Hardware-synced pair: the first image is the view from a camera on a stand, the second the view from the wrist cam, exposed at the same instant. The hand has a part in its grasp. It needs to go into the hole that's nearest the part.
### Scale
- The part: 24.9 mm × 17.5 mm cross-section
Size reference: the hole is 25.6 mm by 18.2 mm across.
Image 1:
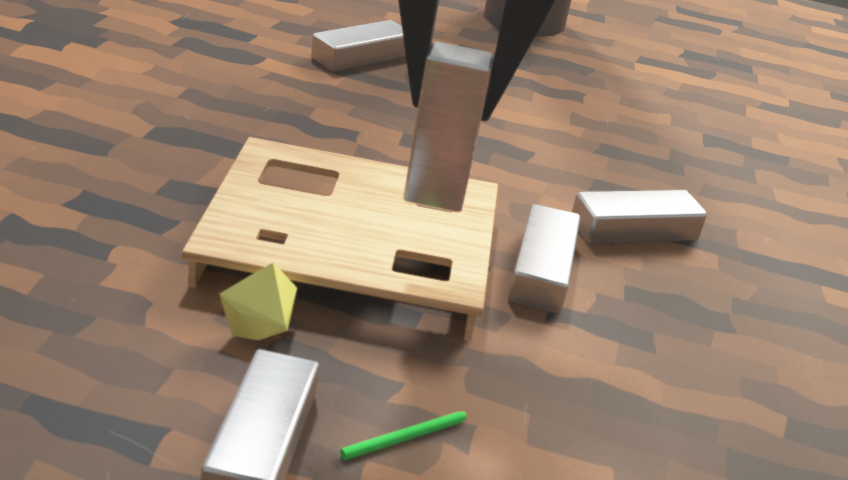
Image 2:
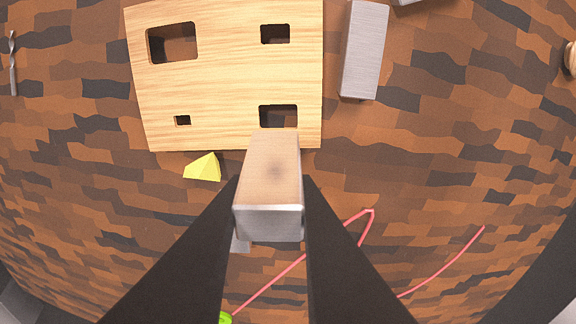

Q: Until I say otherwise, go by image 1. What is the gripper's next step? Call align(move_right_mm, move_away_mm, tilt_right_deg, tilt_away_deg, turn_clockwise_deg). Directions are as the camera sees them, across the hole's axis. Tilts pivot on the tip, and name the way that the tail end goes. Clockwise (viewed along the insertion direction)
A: align(0.0, 2.0, 0, -1, -1)
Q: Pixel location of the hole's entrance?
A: (422, 265)
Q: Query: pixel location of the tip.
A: (434, 198)
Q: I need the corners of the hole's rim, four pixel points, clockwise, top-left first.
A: (396, 248), (453, 259), (449, 282), (390, 271)
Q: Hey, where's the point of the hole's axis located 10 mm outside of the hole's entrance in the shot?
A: (425, 246)
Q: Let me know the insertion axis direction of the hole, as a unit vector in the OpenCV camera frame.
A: [-0.15, 0.83, 0.53]
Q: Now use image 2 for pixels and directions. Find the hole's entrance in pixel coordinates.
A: (278, 117)
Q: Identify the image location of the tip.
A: (275, 144)
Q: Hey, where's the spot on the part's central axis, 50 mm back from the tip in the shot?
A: (270, 201)
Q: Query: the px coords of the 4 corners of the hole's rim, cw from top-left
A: (257, 104), (297, 103), (297, 129), (259, 130)
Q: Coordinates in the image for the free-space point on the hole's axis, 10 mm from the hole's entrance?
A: (277, 123)
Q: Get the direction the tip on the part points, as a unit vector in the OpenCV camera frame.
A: [0.00, -0.49, 0.87]
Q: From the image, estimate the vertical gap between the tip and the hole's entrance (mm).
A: 35.2 mm
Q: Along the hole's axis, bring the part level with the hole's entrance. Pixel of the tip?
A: (278, 120)
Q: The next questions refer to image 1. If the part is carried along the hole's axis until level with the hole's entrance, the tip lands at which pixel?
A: (421, 267)
